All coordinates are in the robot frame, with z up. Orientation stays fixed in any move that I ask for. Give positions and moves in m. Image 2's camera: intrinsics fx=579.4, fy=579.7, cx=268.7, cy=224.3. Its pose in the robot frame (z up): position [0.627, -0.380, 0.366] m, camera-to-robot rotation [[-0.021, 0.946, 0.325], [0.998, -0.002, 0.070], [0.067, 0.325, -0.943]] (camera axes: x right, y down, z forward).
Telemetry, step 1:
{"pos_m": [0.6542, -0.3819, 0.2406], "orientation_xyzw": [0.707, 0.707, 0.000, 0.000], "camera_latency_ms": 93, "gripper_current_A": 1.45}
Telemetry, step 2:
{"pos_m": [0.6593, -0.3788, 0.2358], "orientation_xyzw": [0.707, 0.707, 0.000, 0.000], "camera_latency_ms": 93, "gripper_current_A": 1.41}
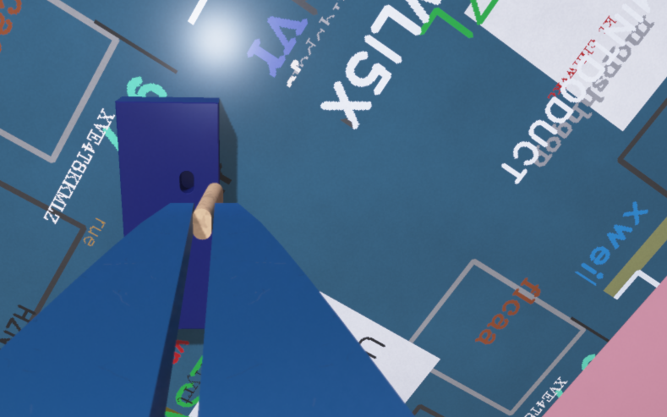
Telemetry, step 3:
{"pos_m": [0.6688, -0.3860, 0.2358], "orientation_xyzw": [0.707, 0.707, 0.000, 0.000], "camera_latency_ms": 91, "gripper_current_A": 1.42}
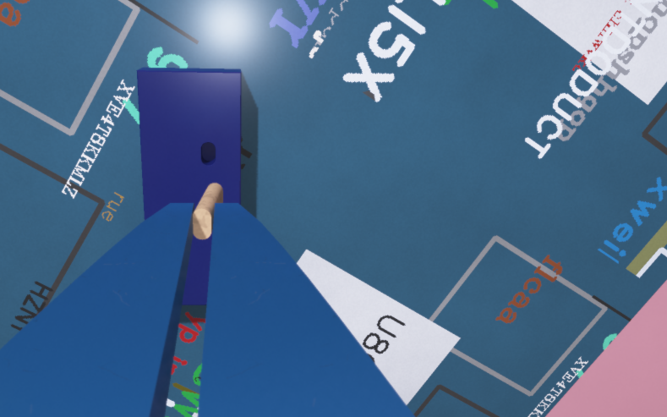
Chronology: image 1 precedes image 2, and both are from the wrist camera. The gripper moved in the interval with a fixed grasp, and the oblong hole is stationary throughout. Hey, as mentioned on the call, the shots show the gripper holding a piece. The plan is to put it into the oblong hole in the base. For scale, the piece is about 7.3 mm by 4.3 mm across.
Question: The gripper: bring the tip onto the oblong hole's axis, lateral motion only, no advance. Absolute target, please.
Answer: [0.6657, -0.3889, 0.2358]
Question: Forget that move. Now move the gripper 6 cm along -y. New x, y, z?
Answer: [0.6688, -0.4460, 0.2358]
